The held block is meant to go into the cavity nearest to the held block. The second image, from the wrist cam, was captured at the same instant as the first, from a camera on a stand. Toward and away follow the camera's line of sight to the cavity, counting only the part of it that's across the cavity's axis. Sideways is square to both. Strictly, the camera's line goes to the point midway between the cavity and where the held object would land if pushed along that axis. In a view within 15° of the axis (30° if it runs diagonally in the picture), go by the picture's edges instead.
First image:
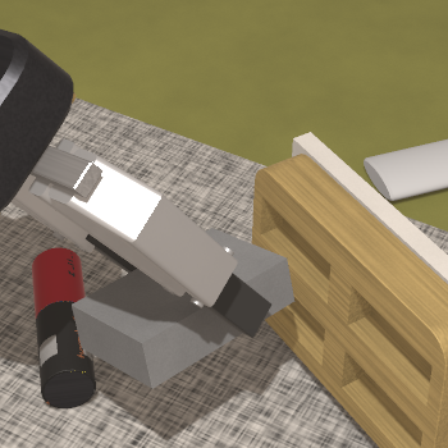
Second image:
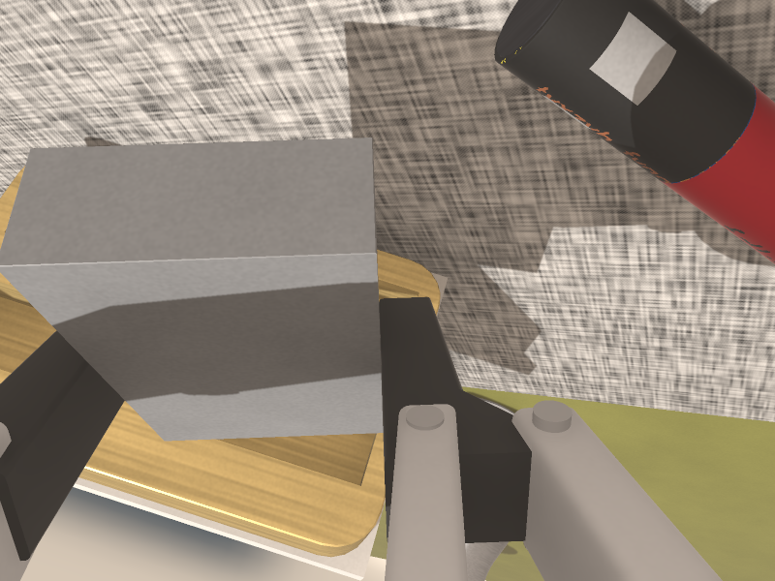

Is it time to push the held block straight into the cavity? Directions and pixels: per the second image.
Not yet. Tilt the held block's rear end 8° right and 3° to the near side, pivoting on its tip. Roll it 18° clockwise, as seen from its rear end. Shift the held block 2 mm to the far side. Then push it straight in.

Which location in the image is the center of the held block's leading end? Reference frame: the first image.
(252, 263)

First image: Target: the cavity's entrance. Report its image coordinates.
(294, 249)

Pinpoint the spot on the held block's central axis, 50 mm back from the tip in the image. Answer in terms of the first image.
(146, 324)

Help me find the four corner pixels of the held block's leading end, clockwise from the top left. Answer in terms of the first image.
(212, 227), (287, 257), (294, 301), (220, 268)

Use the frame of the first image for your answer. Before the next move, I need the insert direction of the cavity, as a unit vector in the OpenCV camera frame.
[0.83, -0.26, 0.50]

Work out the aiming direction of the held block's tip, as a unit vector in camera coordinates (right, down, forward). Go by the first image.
[0.74, -0.31, 0.59]

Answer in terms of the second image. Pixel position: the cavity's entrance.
(280, 414)

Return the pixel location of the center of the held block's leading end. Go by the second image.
(276, 395)

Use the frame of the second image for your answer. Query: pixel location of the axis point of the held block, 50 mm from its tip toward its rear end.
(223, 267)

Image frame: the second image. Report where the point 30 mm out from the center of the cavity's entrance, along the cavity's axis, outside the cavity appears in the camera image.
(278, 367)

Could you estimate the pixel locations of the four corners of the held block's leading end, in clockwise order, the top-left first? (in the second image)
(175, 359), (380, 351), (383, 433), (164, 441)

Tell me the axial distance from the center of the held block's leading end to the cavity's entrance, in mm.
19 mm

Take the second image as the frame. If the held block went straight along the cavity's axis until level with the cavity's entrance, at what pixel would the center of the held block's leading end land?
(277, 421)

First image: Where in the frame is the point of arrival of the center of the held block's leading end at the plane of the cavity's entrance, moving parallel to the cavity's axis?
(294, 245)
